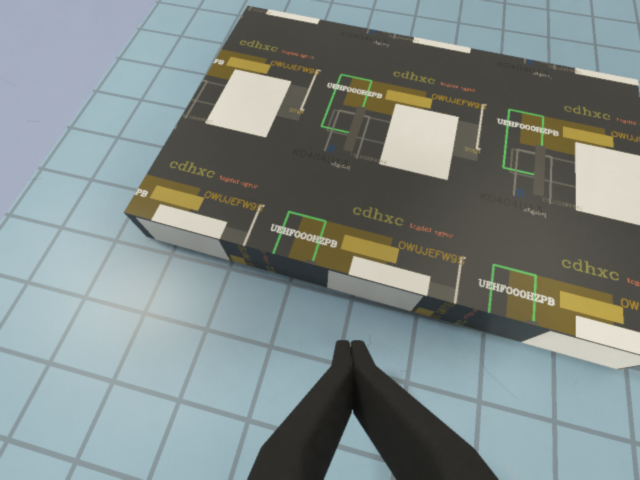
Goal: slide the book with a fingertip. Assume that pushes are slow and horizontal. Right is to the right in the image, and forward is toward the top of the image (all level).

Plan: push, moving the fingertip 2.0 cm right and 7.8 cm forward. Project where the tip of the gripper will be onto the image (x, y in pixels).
[390, 176]

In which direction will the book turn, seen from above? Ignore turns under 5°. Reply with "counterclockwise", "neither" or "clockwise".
neither

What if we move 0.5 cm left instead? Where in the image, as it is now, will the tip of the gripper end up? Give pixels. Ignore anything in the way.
[335, 364]
